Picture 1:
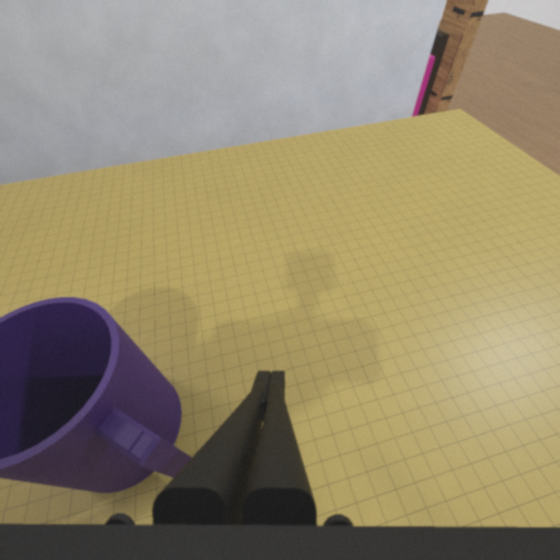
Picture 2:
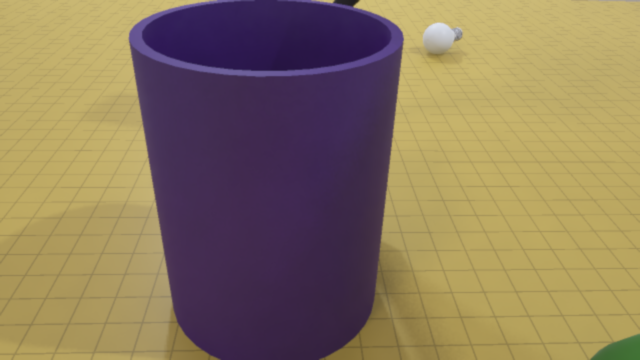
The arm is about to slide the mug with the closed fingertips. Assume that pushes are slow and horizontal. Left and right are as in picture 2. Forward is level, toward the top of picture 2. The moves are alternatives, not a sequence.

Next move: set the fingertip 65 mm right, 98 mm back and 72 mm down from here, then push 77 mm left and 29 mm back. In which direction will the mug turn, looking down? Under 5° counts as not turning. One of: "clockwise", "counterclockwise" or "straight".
clockwise

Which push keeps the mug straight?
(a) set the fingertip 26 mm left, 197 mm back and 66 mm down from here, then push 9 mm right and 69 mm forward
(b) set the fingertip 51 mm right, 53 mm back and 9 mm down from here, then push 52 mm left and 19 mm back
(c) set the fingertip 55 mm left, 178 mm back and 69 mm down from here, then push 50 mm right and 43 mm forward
(a)
